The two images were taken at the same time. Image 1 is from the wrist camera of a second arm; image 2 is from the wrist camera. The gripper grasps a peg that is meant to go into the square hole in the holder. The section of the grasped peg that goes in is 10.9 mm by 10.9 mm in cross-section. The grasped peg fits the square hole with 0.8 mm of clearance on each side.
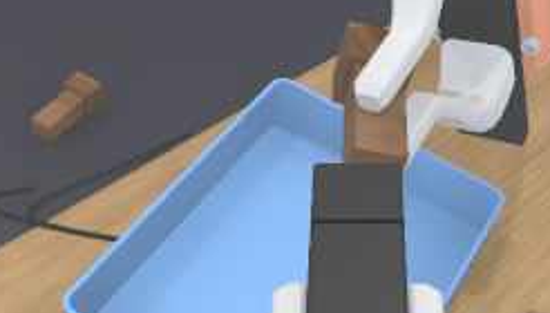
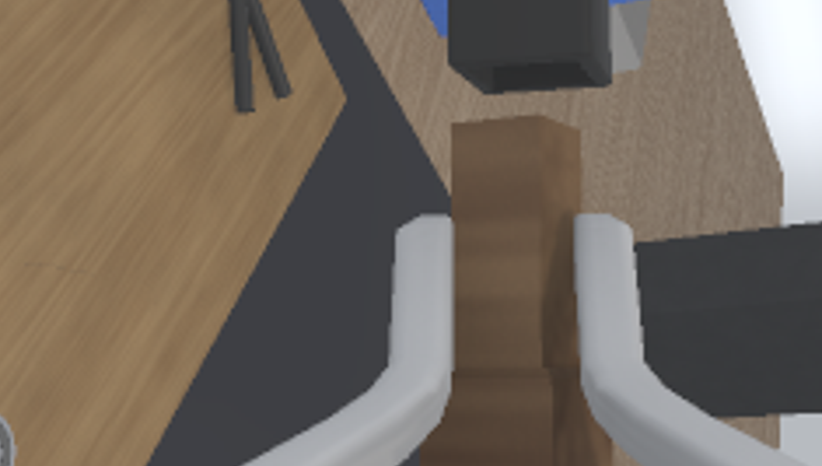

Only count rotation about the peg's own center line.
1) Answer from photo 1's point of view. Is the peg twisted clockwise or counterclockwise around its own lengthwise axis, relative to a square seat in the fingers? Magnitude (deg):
27° clockwise
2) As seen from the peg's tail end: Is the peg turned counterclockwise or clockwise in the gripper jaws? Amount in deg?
27° counterclockwise
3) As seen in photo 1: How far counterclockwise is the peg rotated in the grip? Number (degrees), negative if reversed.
-27
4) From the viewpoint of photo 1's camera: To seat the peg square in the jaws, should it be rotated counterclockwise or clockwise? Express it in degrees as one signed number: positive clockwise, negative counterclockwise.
-27
